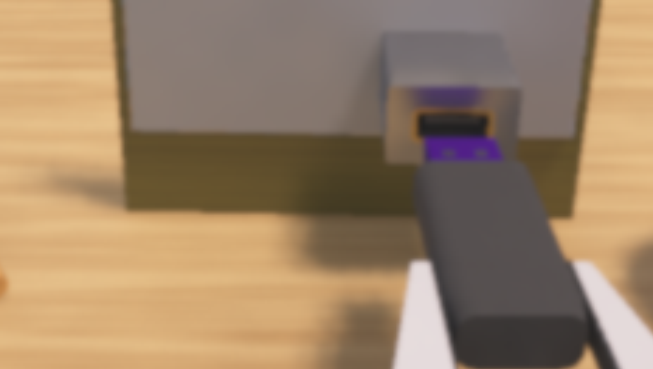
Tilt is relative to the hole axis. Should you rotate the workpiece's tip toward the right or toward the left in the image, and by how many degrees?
Toward the right, 2°
